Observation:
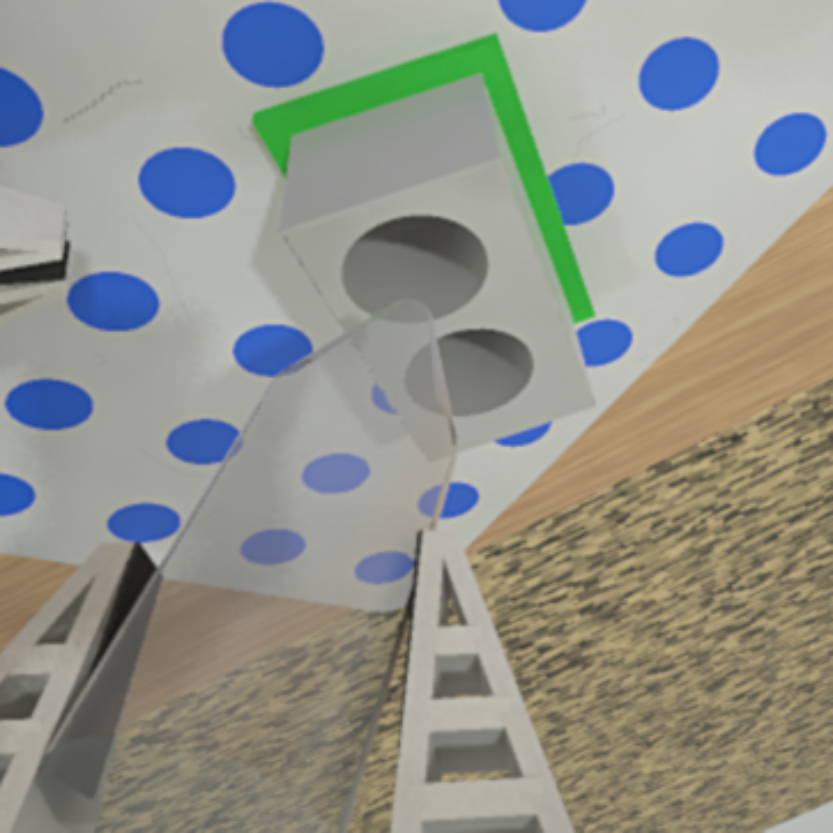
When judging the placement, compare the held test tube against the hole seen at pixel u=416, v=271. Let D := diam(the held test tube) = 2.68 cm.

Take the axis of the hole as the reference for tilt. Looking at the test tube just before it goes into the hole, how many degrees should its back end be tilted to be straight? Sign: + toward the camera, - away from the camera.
-6°

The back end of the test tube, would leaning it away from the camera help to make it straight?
Yes

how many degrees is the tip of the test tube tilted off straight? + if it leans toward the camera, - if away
-6°

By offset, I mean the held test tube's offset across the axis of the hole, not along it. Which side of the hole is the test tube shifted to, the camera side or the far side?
The camera side, 18 mm.

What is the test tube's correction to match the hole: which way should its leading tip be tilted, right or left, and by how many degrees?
Left, 19 degrees

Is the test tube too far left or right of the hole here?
left
